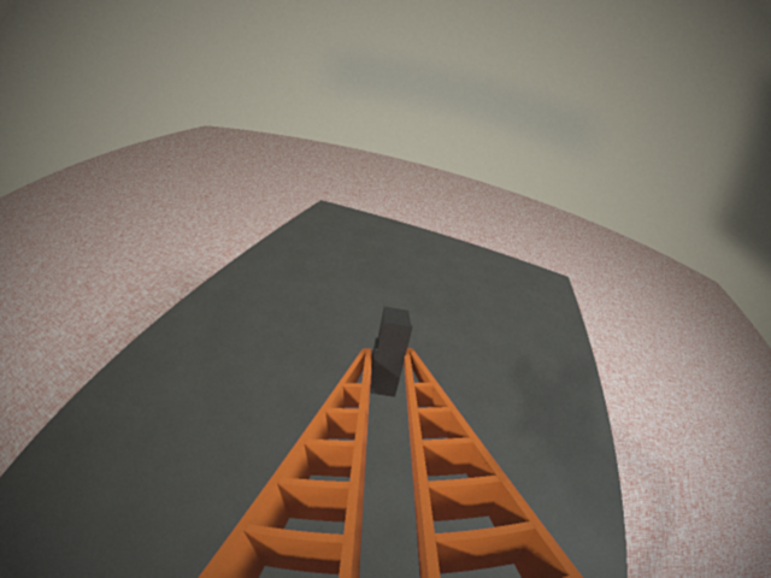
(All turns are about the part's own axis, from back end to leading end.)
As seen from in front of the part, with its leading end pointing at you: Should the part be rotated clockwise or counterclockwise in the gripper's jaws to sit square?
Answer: Clockwise

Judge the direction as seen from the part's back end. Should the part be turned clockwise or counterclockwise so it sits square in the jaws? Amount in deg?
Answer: Counterclockwise, 11 deg

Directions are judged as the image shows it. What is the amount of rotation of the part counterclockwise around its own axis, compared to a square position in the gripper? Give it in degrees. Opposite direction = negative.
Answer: -11

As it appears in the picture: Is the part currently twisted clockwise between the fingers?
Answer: Yes
